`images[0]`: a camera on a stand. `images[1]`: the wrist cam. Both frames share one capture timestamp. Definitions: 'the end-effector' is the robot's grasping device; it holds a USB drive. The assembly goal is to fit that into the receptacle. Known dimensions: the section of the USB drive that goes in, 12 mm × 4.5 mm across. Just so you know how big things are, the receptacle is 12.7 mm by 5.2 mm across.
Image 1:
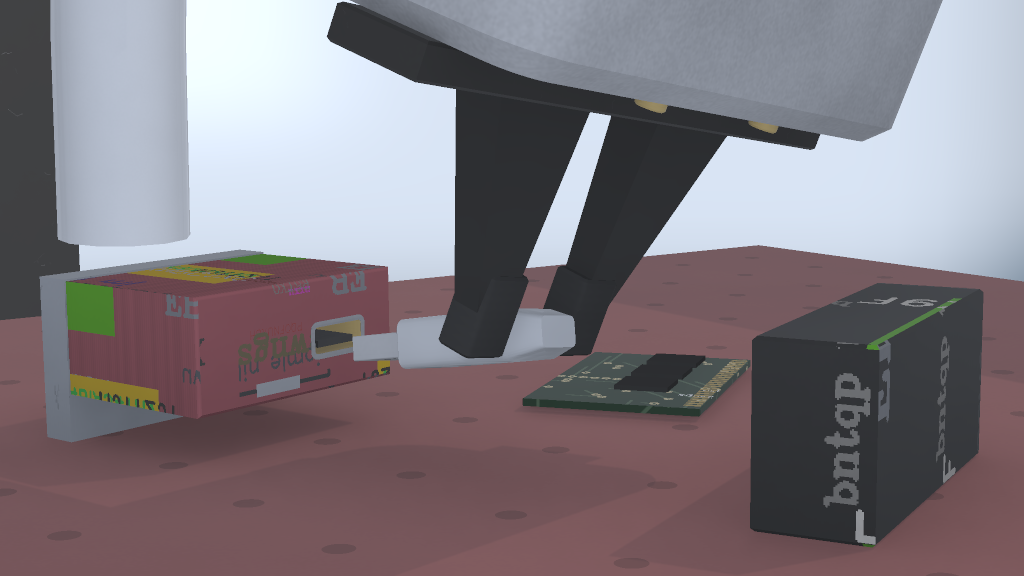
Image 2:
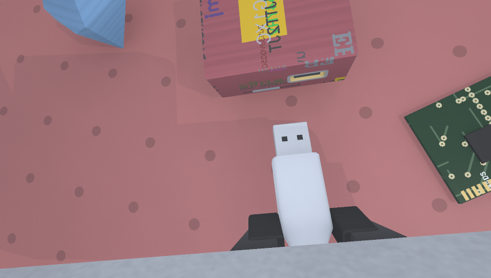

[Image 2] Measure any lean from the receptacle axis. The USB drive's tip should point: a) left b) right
b
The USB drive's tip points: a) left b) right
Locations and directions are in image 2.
a
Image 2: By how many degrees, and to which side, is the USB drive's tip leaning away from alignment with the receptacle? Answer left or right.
3 degrees, left
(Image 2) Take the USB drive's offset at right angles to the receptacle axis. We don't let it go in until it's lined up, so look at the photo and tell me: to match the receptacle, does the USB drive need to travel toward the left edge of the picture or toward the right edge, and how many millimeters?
Toward the right edge, 8.6 mm
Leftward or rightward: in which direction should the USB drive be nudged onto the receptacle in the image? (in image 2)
Rightward
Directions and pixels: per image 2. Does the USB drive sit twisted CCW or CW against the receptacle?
It sits twisted 8° CW.
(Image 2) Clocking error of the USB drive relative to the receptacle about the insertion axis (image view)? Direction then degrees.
CW 8 deg
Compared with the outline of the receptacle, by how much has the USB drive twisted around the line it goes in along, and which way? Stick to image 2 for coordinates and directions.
Clockwise, 8°.
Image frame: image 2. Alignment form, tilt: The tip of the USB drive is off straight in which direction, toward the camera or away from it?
The tip is off straight by 10° away from the camera.
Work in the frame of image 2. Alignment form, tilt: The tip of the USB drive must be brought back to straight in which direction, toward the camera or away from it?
The tip must be brought back 10° toward the camera.
